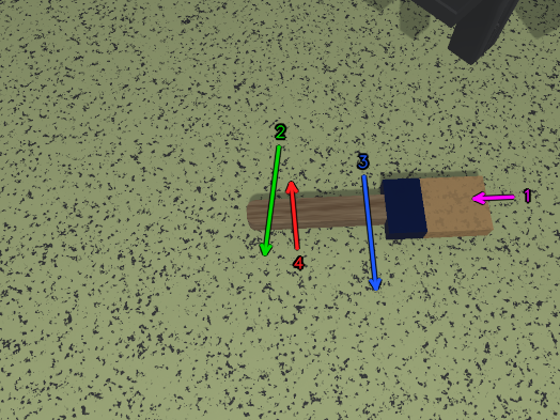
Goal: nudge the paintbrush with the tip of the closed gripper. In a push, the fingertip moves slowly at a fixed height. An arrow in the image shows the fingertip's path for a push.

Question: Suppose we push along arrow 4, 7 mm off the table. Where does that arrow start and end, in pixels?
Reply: From (297, 248) to (291, 183)

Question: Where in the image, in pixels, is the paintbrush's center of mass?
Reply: (386, 209)

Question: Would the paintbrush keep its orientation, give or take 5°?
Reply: No.
